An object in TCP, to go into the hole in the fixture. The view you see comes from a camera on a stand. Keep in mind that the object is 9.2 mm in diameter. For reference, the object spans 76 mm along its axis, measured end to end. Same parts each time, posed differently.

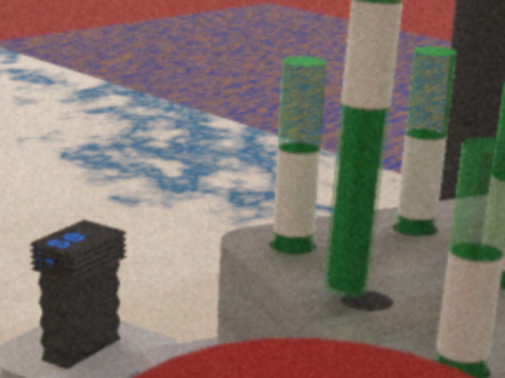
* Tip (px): [345, 289]
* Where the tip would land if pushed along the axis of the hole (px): [344, 300]
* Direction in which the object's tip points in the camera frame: [-0.05, 0.92, 0.40]

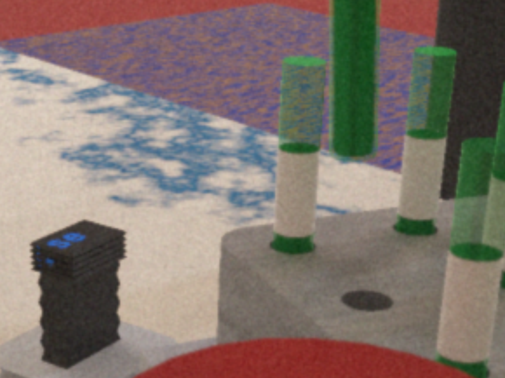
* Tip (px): [353, 156]
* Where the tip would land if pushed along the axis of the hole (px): [341, 297]
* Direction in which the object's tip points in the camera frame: [0.04, 0.91, 0.41]
